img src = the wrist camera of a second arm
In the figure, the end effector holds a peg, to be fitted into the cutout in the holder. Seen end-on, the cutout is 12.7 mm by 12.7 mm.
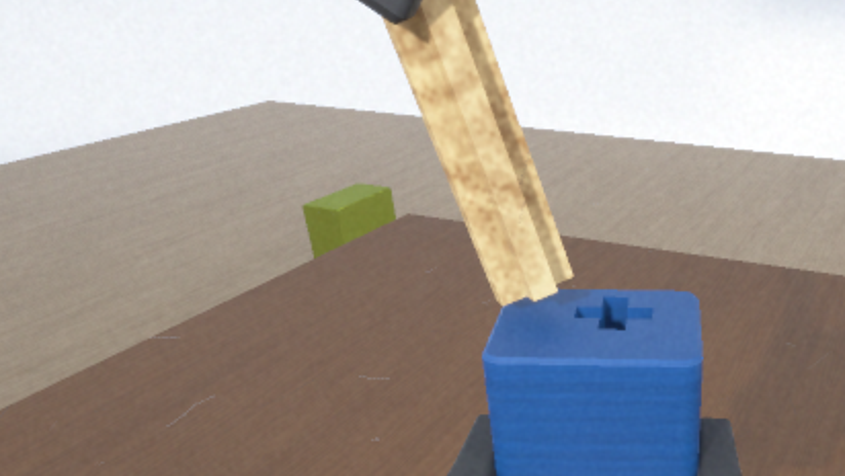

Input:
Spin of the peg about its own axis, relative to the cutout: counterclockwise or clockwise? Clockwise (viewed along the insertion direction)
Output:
Counterclockwise

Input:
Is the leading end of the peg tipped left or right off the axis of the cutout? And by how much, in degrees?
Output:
16.2° right

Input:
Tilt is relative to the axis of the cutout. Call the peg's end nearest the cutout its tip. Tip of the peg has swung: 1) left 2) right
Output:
2

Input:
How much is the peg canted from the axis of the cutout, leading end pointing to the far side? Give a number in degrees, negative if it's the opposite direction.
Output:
-6.1

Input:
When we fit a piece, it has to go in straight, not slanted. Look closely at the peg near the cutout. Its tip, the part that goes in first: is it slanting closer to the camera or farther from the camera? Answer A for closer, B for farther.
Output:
A

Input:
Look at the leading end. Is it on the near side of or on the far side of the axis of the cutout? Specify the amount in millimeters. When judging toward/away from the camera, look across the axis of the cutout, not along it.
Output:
1.6 mm to the far side

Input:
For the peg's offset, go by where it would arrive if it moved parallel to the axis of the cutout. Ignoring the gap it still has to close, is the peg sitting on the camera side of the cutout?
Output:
No

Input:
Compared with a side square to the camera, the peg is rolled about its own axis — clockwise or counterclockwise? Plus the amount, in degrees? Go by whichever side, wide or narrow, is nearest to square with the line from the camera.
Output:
10.9° counterclockwise

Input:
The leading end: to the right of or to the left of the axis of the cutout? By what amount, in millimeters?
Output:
12.5 mm left

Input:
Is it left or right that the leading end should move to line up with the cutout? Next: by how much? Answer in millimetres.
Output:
12.5 mm right

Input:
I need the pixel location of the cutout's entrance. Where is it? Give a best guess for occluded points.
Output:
x=614, y=312

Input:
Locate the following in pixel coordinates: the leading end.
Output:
x=535, y=289

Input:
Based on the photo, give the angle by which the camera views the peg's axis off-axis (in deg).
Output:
74.7

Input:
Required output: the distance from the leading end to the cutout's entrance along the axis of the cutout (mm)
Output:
3.8

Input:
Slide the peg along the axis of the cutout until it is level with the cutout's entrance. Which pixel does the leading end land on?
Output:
x=537, y=311

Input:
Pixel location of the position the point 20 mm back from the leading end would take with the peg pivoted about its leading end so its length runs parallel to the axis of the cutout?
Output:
x=525, y=162

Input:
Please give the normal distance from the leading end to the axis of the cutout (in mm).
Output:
12.6

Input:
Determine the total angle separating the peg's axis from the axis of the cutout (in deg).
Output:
17.3
